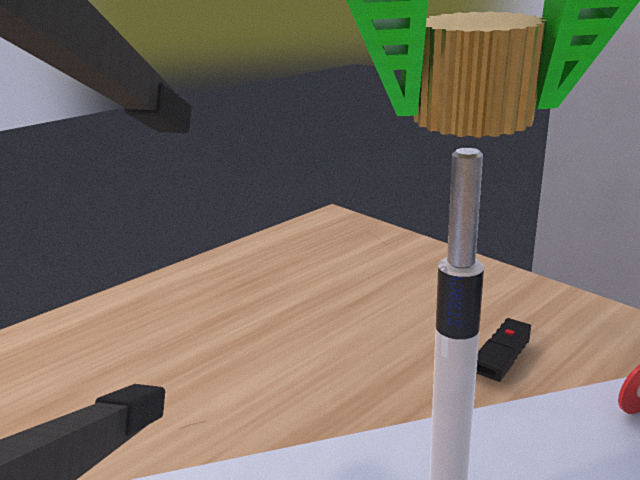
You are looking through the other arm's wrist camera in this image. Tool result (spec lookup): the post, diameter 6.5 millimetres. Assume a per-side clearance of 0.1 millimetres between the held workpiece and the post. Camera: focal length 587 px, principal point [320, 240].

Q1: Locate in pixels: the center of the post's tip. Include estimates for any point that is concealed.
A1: [467, 151]

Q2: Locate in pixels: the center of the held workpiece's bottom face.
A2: [472, 118]

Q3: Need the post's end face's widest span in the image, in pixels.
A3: 24

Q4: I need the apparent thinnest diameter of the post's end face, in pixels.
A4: 6

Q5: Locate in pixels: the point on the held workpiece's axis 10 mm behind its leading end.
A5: [476, 69]

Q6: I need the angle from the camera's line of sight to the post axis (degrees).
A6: 74

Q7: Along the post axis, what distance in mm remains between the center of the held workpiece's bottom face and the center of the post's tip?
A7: 7.6 mm

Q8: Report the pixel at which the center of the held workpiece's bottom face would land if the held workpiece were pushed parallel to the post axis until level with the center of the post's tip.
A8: [470, 153]

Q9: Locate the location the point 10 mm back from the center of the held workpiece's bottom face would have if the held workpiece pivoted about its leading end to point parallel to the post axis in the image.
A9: [475, 69]

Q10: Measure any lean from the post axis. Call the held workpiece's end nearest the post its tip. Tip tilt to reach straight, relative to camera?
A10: 4° toward the camera.

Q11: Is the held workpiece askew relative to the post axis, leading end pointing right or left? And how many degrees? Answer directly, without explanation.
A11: 1° left

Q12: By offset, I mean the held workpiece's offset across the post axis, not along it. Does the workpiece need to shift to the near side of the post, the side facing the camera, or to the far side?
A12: far

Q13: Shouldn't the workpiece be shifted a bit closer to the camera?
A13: No

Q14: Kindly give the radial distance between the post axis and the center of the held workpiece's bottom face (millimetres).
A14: 2.1
